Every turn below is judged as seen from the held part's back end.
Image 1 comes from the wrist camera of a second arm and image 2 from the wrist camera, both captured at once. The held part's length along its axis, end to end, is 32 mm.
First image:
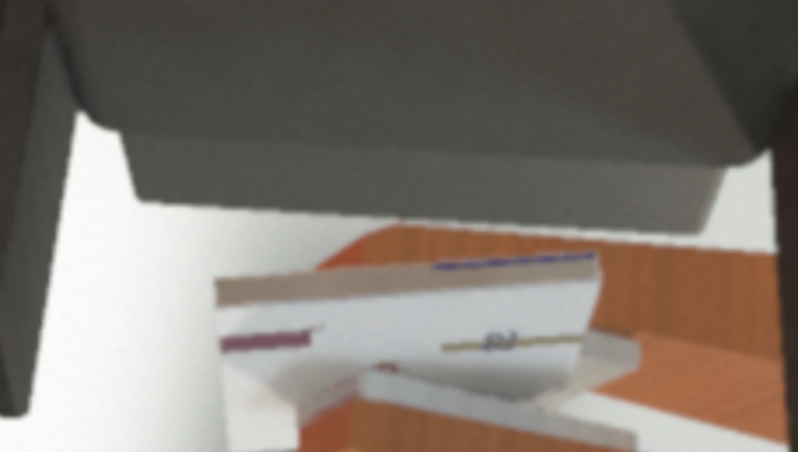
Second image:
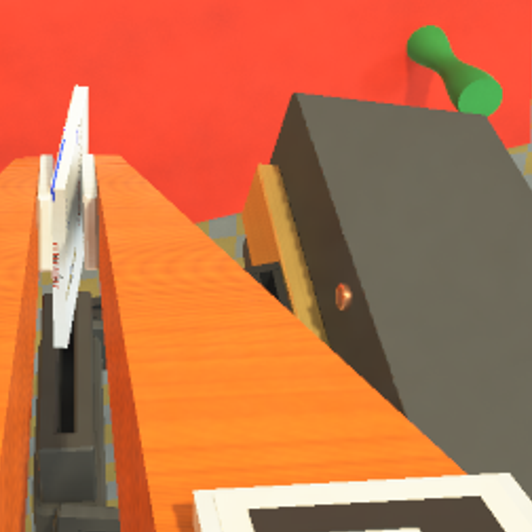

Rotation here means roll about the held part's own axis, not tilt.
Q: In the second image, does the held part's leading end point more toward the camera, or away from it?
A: away

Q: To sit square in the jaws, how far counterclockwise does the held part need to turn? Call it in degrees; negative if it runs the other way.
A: +9

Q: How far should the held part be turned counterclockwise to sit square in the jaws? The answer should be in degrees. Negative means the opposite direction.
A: +9
